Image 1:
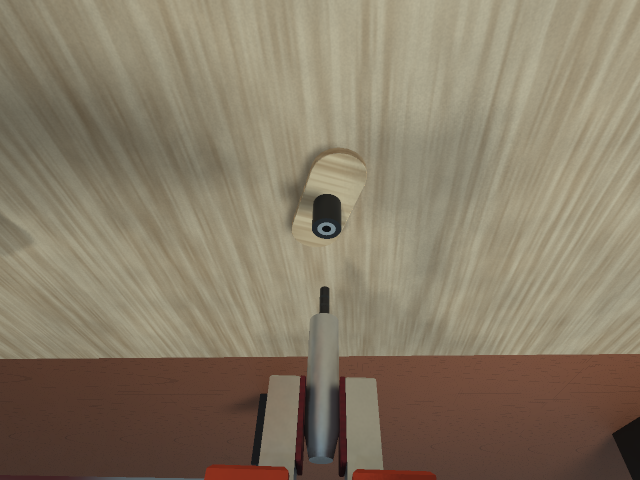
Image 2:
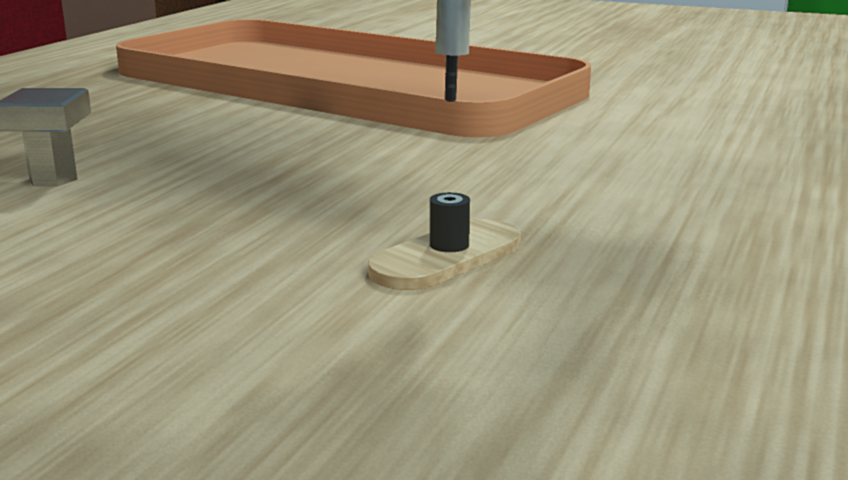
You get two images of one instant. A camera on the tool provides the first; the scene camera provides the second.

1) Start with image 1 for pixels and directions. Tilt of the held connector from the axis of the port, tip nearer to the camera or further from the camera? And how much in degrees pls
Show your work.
Tip at [324, 288]
50 mm back along its center line: [321, 436]
If it were straight, that would be at [321, 439]
The difference has a component of 3.0 px nearer to the camera
At about 1.09 px/mm, that's 3.0 / 1.09 = 2.8 mm
Its back end leans asin(2.8 / 50) = 3° that way, so its tip points further from the camera
Final answer: 3° further

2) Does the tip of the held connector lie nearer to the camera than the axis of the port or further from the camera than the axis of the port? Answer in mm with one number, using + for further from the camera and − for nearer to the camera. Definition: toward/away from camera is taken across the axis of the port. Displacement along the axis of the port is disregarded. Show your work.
Image 1: tip at [324, 288], port at [326, 228]
Image 2: tip at [450, 101], port at [449, 198]
Let g be the gap along the axis, d the offset away from image 1's camera, and s the offset to the right in image 1
s ≈ -0.1 mm
In image 1 it looks 21.5 mm out along the axis: 0.72 g + 0.7 d = 21.5
In image 2 it looks 28.3 mm out along the axis: 0.94 g - 0.3 d - 0.15 s = 28.3
Solving: g = 30.0 mm, d = -0.2 mm
Final answer: -0.2

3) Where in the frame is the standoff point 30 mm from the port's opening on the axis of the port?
[325, 288]

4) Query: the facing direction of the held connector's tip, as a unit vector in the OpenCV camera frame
[0.03, -0.70, 0.72]

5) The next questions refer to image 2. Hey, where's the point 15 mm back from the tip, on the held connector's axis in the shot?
[452, 49]

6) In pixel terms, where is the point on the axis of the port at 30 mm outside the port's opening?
[450, 101]

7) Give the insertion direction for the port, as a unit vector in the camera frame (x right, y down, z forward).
[0.00, 0.93, 0.37]

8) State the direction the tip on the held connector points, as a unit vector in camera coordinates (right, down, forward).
[-0.03, 0.95, 0.32]

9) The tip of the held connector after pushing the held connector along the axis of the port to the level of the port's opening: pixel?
[449, 198]

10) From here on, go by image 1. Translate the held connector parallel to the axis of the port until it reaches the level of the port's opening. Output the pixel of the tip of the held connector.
[326, 228]

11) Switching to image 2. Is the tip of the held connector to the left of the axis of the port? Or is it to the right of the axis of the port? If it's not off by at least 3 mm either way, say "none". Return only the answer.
none

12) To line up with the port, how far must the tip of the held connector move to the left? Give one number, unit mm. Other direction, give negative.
-0.1
